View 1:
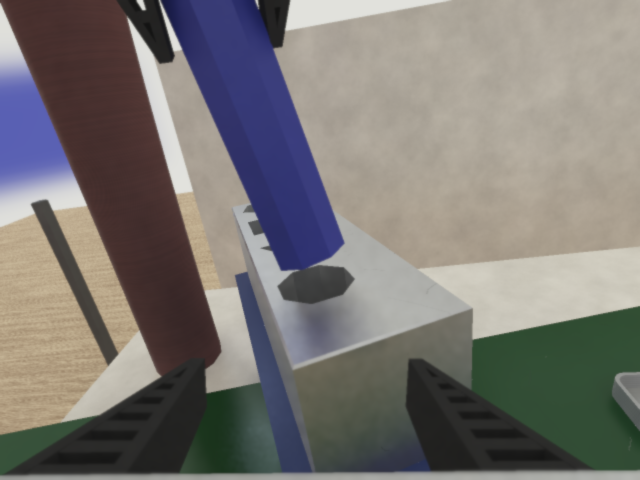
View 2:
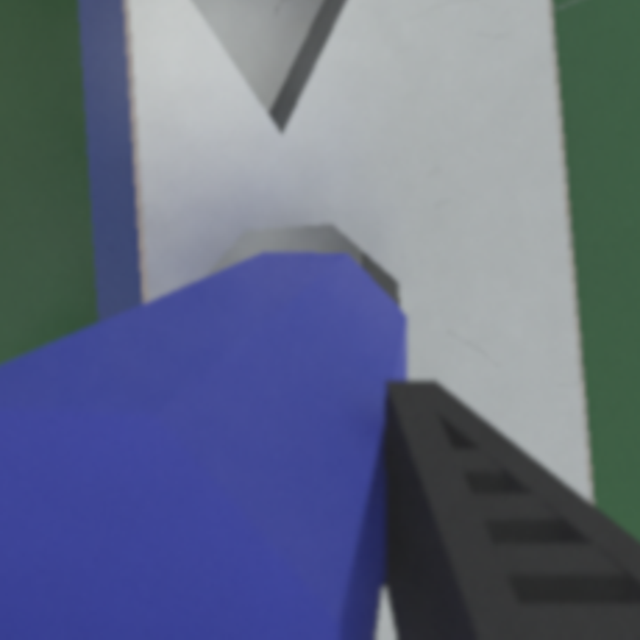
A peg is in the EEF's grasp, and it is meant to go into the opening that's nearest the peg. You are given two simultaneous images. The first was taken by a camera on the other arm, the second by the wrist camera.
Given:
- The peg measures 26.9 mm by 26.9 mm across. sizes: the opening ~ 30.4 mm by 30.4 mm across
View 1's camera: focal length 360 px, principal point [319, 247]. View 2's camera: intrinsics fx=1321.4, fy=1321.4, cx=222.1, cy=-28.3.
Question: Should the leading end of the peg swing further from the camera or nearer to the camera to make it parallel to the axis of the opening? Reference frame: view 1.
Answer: further
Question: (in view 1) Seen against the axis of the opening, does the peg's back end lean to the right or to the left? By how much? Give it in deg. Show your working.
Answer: Leading end at [310, 253]
50 mm back along its center line: [260, 130]
If it were straight, that would be at [287, 122]
The difference has a component of 28.8 px to the left
At about 2.86 px/mm, that's 28.8 / 2.86 = 10.1 mm
Its back end leans asin(10.1 / 50) = 12° that way, so its leading end points to the right
So: left, 12 degrees
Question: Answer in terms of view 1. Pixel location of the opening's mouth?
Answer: [315, 282]
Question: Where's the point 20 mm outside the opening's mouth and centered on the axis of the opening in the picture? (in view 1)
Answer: [307, 238]
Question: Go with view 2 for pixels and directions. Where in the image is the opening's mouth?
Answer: [296, 334]
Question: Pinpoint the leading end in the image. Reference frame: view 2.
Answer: [305, 356]
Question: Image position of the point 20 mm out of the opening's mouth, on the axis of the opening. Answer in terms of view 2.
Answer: [309, 367]
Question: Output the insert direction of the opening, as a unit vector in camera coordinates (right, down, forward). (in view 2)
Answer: [-0.03, 0.06, 1.00]
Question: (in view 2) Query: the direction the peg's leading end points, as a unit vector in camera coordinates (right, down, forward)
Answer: [0.16, 0.15, 0.98]
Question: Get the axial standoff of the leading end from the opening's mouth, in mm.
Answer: 13.6 mm
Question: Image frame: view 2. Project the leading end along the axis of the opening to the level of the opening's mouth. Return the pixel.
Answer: [296, 334]
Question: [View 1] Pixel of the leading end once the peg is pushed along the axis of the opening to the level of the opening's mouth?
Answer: [315, 282]
